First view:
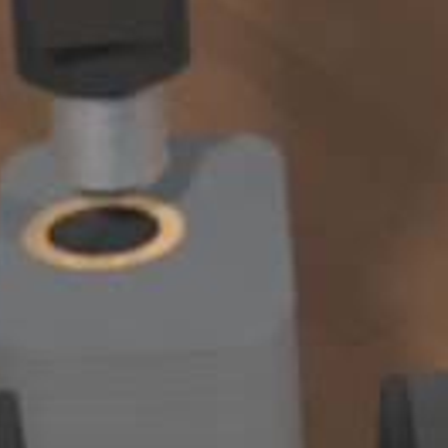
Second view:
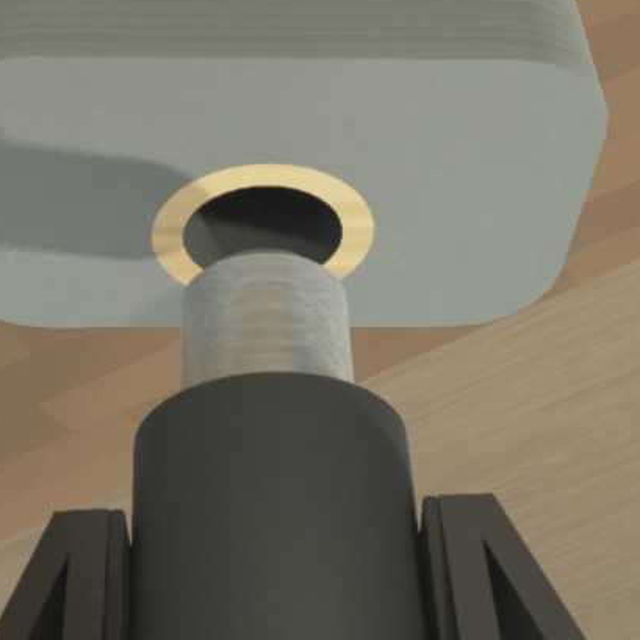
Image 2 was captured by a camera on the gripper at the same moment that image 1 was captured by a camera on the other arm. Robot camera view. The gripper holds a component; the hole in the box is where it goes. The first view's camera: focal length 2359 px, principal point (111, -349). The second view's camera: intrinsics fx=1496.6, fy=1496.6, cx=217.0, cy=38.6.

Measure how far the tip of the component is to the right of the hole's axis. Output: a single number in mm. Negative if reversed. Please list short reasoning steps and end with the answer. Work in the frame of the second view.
Tip at (262, 283), hole at (262, 236)
Gap along the axis ≈ 5.5 mm
Pushed straight in, it lands at (258, 226)
Its miss has a component of 3.2 px to the left
Scale that way ≈ 12.57 px/mm
Offset = 3.2 / 12.57 = 0.3 mm
Answer: -0.3
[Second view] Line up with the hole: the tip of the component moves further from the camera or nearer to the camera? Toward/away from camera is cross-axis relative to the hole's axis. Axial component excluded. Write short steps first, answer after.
The second view: tip at (262, 283), hole at (262, 236)
The first view: tip at (112, 182), hole at (103, 230)
Let g be the gap along the axis, d the offset away from the second view's camera, and s the offset to the right in the second view
s ≈ -0.3 mm
In the second view it looks 3.6 mm out along the axis: 0.79 g + 0.61 d = 3.6
In the first view it looks 1.3 mm across the axis (right is positive): -1.0 d + 0.03 s = 1.3
Solving: g = 5.6 mm, d = -1.3 mm
Answer: further
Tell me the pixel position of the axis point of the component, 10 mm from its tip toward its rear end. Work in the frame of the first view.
(105, 95)
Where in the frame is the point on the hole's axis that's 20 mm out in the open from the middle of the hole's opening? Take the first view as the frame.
(91, 59)
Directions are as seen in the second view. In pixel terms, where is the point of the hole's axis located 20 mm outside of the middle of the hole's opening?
(277, 462)
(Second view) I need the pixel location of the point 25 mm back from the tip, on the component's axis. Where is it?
(277, 599)
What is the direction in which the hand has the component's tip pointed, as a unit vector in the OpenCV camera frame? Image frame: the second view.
[-0.02, -0.70, 0.71]
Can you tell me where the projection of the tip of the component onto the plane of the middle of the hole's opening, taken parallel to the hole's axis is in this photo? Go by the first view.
(115, 228)
